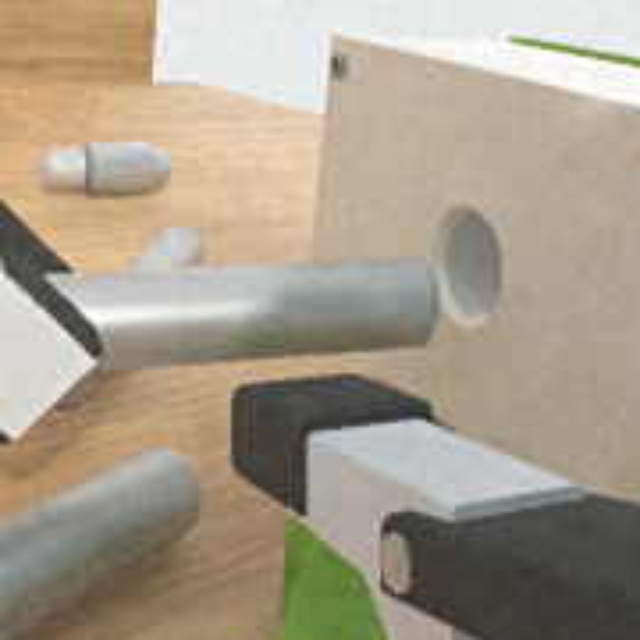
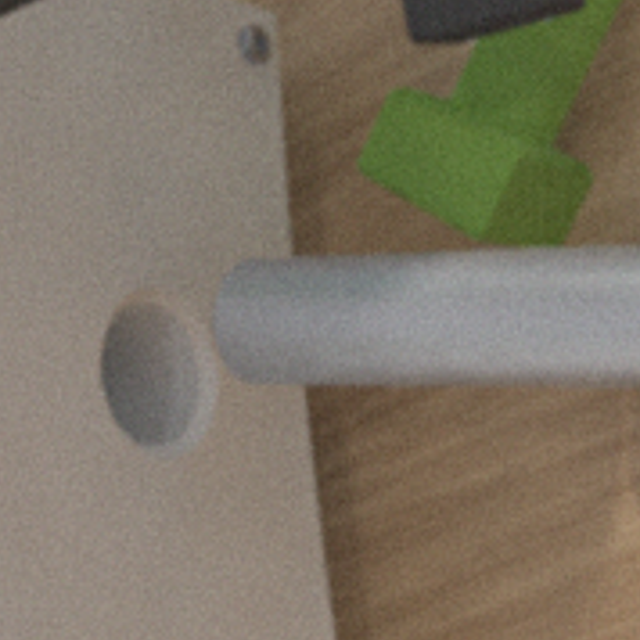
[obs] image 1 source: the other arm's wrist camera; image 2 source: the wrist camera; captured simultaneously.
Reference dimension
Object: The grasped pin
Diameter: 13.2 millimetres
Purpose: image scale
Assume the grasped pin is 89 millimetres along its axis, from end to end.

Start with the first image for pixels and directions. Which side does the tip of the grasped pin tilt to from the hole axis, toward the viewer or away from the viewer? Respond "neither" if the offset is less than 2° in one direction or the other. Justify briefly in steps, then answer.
If it were straight, the grasped pin would be seen about 58° from end-on
It's seen about 66° from end-on
Its back end leans 66 - 58 = 8° away from the viewer, so its tip points toward the viewer
Final answer: Toward

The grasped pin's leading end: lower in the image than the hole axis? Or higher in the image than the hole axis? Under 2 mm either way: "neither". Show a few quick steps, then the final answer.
Tip at [422, 301], hole at [465, 265]
Gap along the axis ≈ 9.8 mm
Pushed straight in, it lands at [478, 297]
Its miss has a component of 32.5 px toward the bottom of the picture
Scale that way ≈ 6.68 px/mm
Offset = 32.5 / 6.68 = 4.9 mm
Final answer: Lower

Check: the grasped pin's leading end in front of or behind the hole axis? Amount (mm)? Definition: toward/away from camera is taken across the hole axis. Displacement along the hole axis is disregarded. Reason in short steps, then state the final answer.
The first image: tip at [422, 301], hole at [465, 265]
The second image: tip at [245, 321], hole at [160, 372]
Let g be the gap along the axis, d the offset away from the first image's camera, and s the offset downward in the first image
s ≈ 4.9 mm
In the first image it looks 6.5 mm out along the axis: 0.83 g + 0.56 d - 0.01 s = 6.5
In the second image it looks -3.9 mm across the axis (down is positive): 0.97 d - 0.24 s = -3.9
Solving: g = 9.8 mm, d = -2.8 mm
Final answer: In front, 2.8 mm
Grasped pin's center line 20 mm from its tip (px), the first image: [292, 309]
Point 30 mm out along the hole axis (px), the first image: [287, 274]
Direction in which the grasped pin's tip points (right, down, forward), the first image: [0.95, -0.02, 0.30]
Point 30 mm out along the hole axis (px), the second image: [383, 336]
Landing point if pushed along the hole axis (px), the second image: [179, 333]
